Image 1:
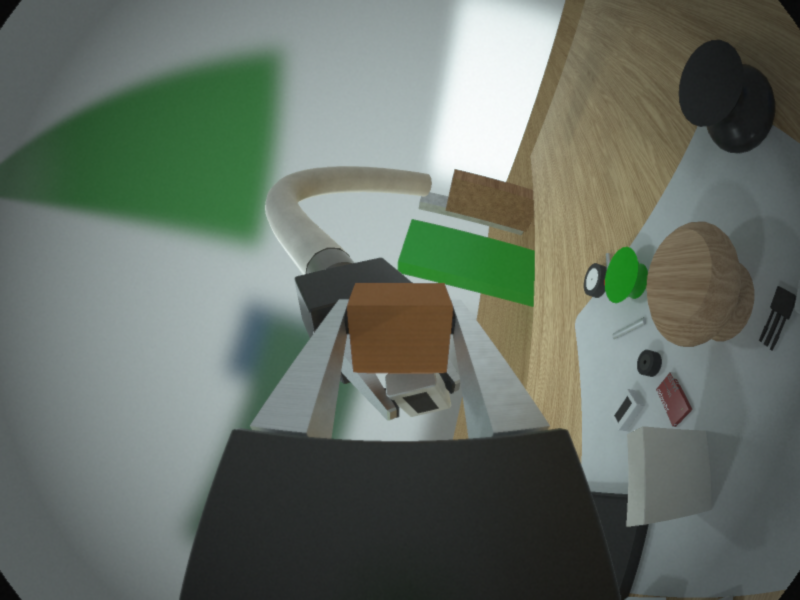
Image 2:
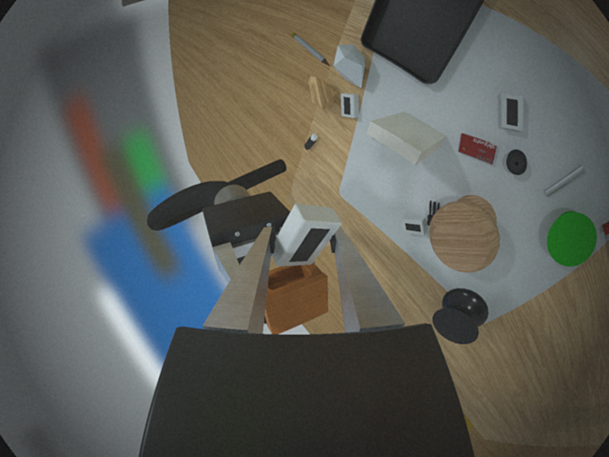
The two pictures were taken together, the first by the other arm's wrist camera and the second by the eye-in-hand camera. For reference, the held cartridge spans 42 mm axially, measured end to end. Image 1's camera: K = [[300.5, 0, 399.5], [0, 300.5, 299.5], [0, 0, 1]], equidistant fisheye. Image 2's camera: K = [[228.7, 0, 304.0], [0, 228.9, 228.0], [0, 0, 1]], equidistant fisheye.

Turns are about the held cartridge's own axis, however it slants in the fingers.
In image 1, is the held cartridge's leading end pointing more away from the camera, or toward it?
Toward
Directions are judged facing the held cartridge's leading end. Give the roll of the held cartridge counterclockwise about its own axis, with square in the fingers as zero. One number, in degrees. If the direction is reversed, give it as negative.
-23.6
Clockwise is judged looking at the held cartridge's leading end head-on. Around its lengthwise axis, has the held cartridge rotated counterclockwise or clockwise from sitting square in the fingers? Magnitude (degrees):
23.6° clockwise
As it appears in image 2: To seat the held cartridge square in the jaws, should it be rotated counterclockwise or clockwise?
Clockwise
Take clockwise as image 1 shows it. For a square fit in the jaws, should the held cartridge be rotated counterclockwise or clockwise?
Counterclockwise
